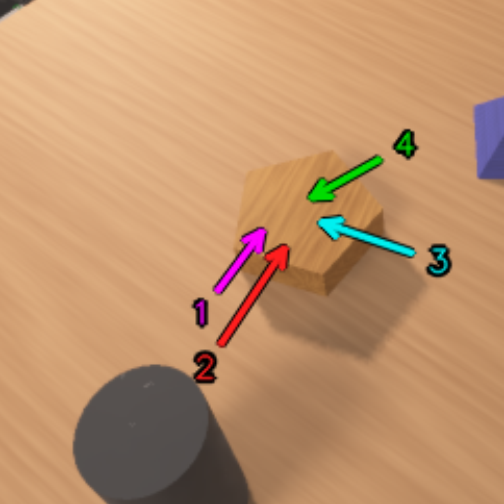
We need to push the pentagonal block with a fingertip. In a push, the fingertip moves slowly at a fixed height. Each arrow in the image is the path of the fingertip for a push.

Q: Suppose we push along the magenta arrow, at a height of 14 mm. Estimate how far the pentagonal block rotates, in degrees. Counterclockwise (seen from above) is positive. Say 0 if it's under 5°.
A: -16
